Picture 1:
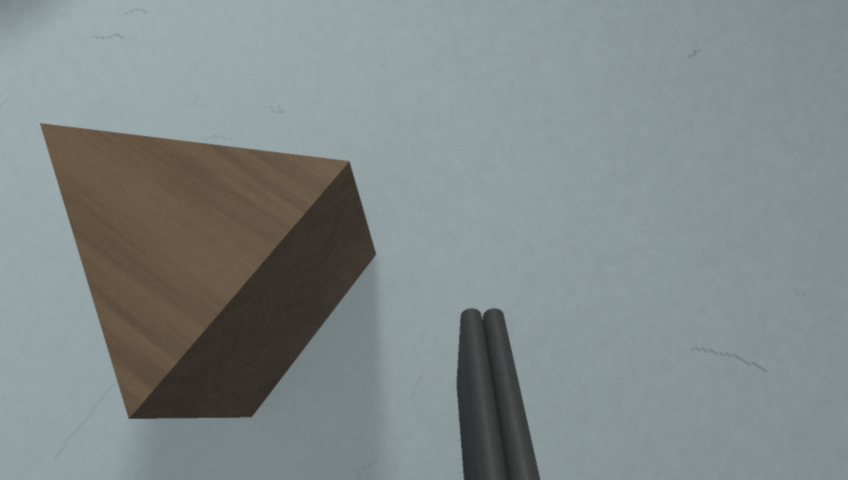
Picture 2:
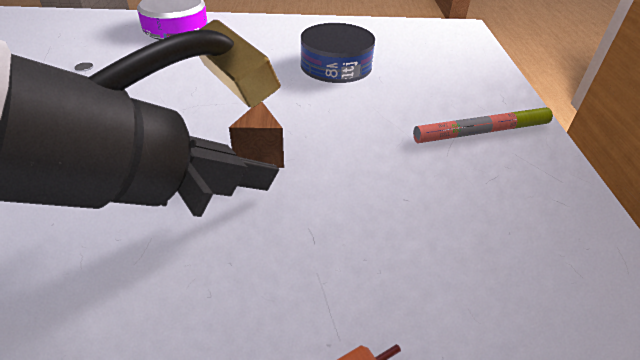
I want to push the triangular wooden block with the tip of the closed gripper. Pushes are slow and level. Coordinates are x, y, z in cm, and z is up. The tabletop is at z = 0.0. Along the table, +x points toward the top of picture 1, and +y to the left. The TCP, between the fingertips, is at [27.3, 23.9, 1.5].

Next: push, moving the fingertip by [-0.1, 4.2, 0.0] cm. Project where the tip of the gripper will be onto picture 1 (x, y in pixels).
[244, 354]

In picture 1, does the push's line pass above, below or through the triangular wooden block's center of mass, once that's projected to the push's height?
Below it

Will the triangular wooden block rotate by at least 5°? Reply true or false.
true
